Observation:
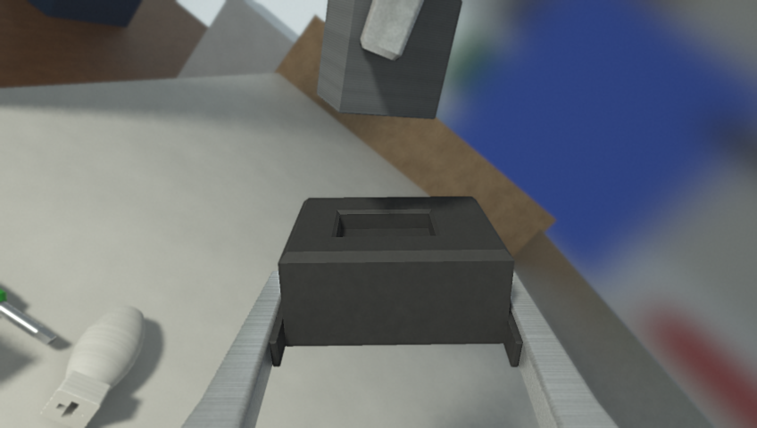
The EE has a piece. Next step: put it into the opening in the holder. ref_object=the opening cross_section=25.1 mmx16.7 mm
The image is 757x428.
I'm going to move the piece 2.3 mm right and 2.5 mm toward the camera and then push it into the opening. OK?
Not yet. That move goes the wrong way. Swing the piece's back end 10 degrees left and 4 degrees away from the camera, pivoting on its leading end. Twist it 24 degrees clockwise, as seen from its back end. Move the piece 2.3 mm right and 2.5 mm away from the camera. Then push it straight in.
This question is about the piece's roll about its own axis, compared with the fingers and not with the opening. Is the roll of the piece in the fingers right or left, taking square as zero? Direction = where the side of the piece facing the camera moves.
right
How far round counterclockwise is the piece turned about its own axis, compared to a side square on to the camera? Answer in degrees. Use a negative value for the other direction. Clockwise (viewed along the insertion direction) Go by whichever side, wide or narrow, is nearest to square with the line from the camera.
26
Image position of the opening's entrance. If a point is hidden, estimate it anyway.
x=385, y=222
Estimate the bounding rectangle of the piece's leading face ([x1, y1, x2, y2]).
[316, 95, 435, 119]
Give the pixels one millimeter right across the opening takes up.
3.8
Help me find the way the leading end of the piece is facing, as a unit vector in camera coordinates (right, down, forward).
[-0.17, 0.89, 0.43]
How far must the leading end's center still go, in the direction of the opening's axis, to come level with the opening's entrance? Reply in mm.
30.3 mm
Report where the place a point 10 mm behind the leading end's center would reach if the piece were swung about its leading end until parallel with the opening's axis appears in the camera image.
x=374, y=62
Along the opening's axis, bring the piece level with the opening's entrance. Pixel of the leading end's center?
x=376, y=225
